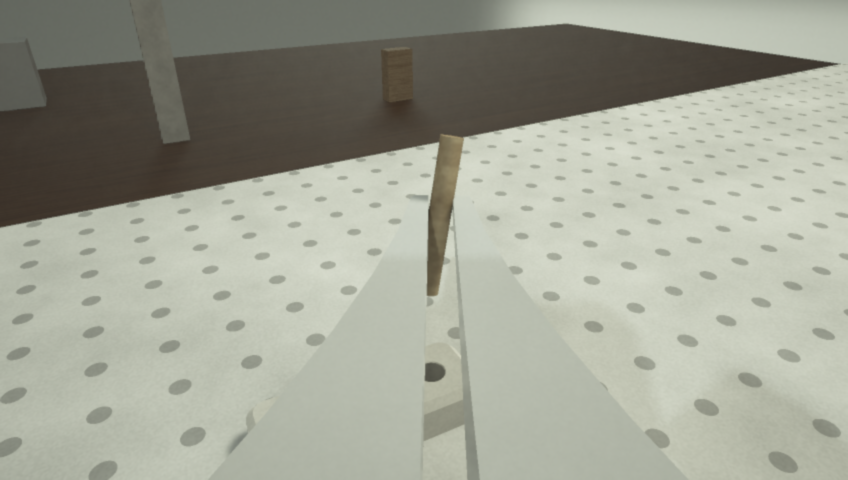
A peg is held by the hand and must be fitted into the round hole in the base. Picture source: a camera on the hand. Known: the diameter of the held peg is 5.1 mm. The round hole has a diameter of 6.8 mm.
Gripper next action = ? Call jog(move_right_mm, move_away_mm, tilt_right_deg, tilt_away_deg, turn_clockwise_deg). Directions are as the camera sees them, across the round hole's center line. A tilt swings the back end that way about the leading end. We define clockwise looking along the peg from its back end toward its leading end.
jog(1.0, -1.0, -8, -14, 0)
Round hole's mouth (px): (431, 371)
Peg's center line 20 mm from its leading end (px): (441, 205)
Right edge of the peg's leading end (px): (438, 293)
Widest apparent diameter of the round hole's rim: 28 px
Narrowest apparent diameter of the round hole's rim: 19 px
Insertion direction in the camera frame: [0.00, 0.89, 0.46]
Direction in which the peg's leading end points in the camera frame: [-0.15, 0.96, 0.23]
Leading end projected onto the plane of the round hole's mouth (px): (427, 368)
